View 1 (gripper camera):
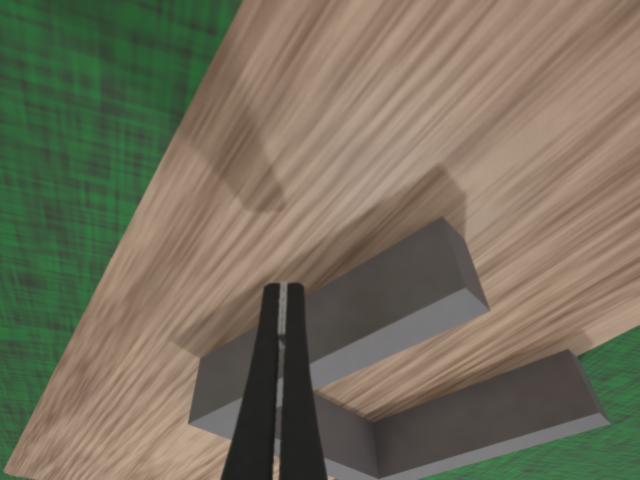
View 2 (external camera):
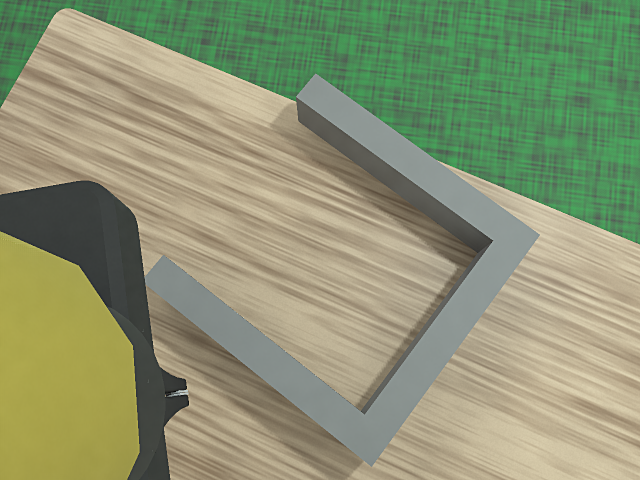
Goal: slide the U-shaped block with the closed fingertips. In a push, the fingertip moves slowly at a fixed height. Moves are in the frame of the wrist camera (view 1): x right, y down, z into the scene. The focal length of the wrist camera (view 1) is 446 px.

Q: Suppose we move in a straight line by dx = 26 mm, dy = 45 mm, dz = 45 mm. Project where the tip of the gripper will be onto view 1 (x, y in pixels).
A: [355, 384]

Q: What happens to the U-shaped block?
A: It slides along with almost no turn.

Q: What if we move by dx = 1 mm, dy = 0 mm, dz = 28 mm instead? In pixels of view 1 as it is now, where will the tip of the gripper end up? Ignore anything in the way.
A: [294, 281]
